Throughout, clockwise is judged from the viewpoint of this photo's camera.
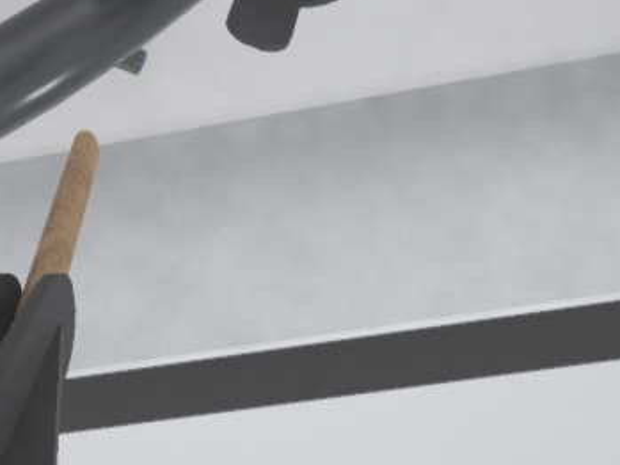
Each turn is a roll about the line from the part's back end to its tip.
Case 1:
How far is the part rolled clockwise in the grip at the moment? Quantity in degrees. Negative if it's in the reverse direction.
12

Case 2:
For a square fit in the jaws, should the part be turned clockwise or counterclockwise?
counterclockwise
